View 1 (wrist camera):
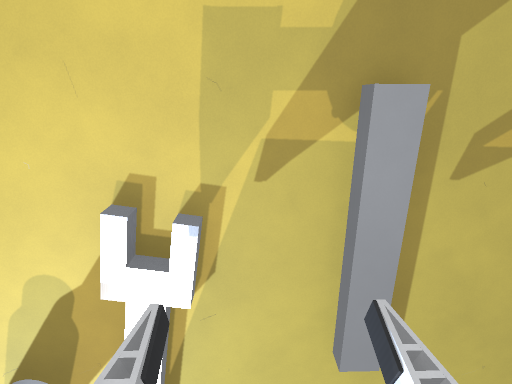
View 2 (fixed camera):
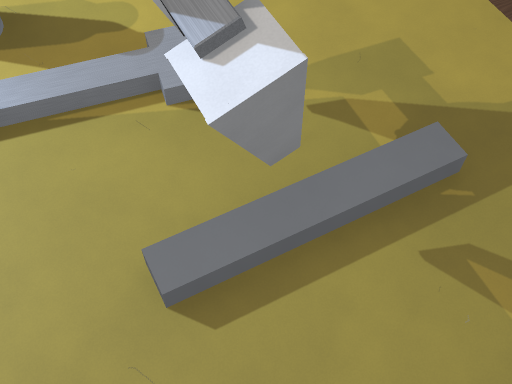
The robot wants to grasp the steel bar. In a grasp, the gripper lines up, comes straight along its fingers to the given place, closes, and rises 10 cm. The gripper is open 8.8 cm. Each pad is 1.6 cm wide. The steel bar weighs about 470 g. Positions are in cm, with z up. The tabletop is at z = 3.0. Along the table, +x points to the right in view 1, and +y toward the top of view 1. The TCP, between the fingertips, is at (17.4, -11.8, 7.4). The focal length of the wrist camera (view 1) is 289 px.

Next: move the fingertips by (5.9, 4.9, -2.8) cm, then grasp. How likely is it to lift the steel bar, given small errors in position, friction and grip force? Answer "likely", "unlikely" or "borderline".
borderline
